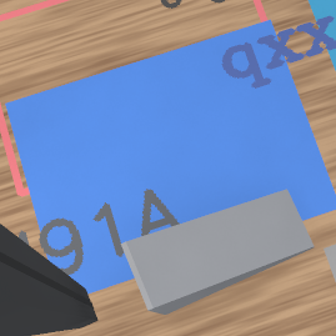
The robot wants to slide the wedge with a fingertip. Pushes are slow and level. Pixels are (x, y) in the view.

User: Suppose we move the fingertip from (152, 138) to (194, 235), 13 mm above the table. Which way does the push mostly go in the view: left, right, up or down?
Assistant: down

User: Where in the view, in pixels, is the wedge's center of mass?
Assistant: (204, 256)

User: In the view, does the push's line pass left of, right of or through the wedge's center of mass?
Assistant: Through it

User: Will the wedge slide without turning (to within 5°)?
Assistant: Yes
